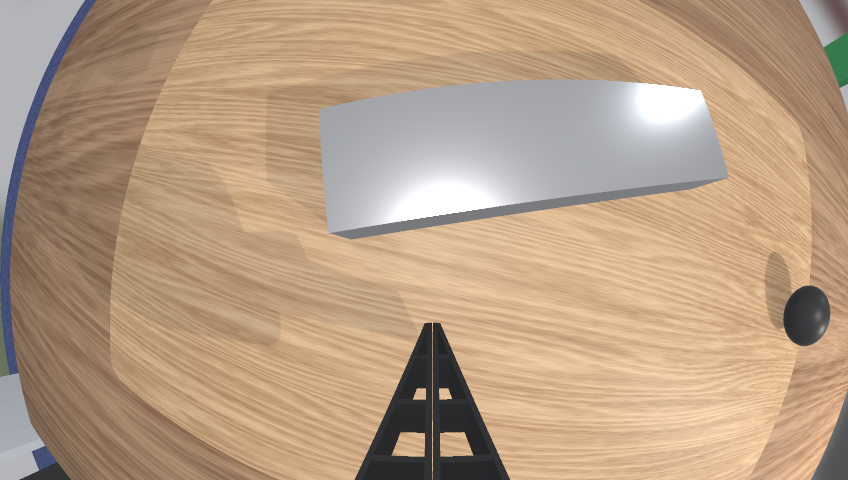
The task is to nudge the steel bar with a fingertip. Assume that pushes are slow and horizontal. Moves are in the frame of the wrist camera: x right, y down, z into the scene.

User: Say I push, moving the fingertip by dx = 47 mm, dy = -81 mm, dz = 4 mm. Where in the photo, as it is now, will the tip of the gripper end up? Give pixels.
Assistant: [548, 128]

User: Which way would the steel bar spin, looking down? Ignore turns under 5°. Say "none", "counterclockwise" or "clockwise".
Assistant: clockwise
